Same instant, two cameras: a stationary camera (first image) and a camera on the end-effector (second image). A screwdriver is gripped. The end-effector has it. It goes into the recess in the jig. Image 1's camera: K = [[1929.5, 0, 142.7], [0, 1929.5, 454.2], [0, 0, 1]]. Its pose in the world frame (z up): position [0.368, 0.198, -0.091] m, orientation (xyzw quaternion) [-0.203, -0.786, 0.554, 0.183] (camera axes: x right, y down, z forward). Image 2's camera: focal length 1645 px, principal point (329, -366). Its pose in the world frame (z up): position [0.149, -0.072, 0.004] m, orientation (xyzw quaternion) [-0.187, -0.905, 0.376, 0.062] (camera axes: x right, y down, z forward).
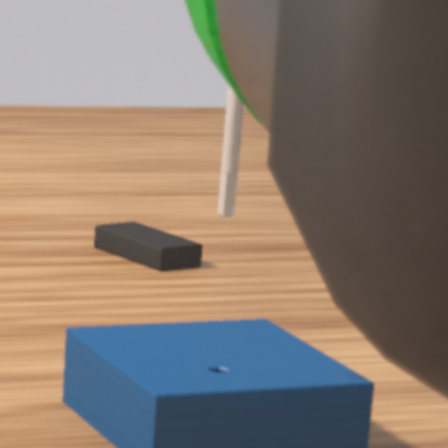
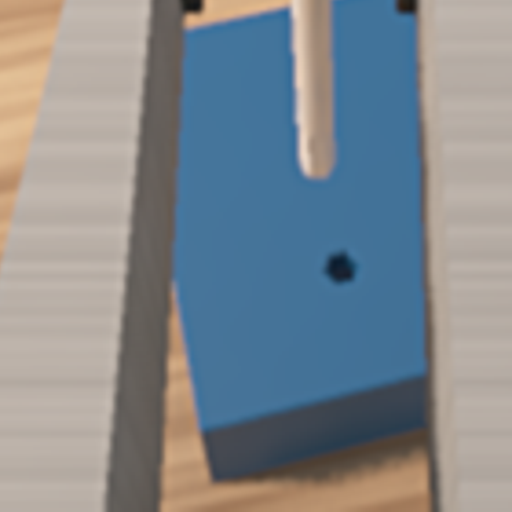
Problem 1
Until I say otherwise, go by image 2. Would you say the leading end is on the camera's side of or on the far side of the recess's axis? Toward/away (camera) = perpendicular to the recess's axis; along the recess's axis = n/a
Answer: camera's side
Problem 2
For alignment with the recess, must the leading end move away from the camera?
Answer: yes
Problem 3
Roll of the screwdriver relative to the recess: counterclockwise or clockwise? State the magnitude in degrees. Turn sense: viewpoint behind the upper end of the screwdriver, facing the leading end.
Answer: Can't tell exactly from this view: somewhere between 26 deg clockwise and 5 deg counterclockwise. A closer look or another angle would help.
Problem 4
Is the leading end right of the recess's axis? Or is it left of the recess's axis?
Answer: left
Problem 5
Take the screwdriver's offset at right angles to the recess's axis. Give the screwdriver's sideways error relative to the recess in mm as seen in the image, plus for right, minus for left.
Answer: -2 mm
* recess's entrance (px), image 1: (218, 369)
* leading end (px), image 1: (225, 215)
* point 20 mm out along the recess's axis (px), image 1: (225, 287)
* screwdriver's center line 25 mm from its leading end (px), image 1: (235, 105)
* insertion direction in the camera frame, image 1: [-0.06, 0.95, 0.32]
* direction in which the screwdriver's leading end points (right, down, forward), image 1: [-0.07, 0.95, 0.30]
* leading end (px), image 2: (317, 165)
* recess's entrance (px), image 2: (342, 267)
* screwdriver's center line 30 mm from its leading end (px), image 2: (312, 25)
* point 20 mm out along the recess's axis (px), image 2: (338, 199)
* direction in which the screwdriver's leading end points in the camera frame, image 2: [0.01, 0.72, 0.69]
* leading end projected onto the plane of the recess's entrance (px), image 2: (327, 299)
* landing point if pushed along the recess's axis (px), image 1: (213, 374)
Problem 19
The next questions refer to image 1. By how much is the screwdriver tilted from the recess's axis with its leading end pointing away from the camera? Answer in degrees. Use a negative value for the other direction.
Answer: -1
